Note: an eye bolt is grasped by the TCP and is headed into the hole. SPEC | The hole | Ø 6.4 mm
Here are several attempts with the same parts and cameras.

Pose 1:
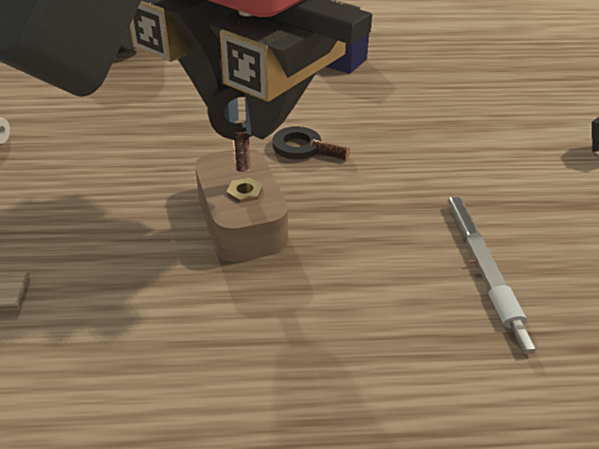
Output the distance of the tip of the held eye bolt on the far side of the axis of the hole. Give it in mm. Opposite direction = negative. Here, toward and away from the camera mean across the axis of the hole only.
3.7
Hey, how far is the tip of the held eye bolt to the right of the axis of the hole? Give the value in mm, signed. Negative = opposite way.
-0.3

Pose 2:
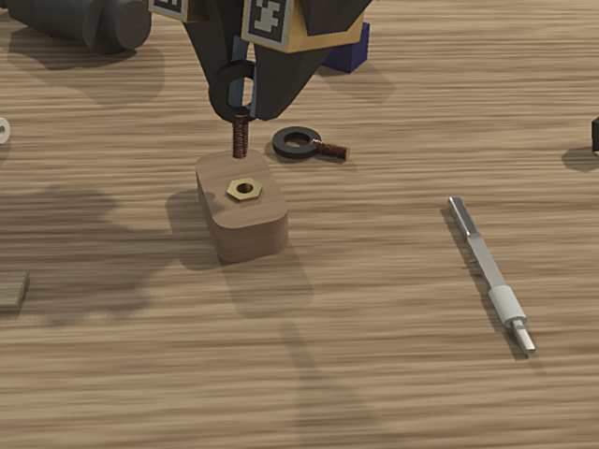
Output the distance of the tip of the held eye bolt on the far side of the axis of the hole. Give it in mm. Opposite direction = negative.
1.3
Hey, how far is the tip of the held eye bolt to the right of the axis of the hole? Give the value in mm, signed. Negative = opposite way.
-1.2

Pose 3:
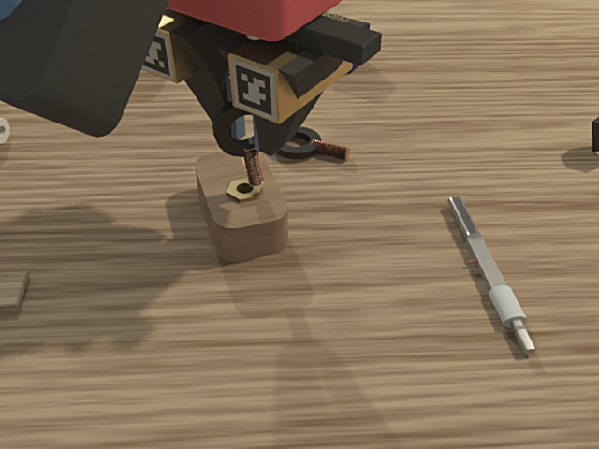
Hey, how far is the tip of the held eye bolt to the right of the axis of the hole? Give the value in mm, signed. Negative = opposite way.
4.3

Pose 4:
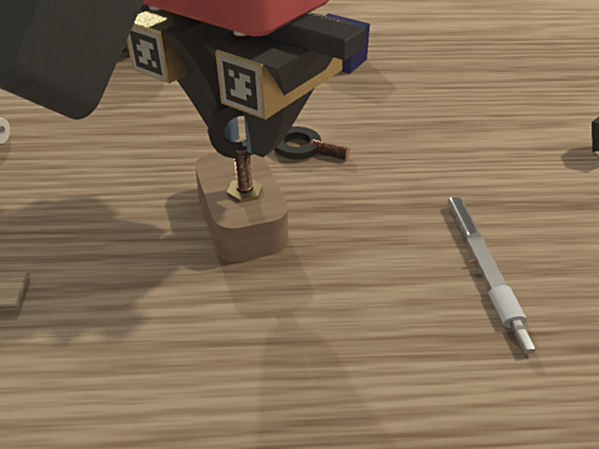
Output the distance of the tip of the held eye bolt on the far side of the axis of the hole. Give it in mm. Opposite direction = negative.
0.1
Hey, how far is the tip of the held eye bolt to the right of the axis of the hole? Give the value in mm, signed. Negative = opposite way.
0.1
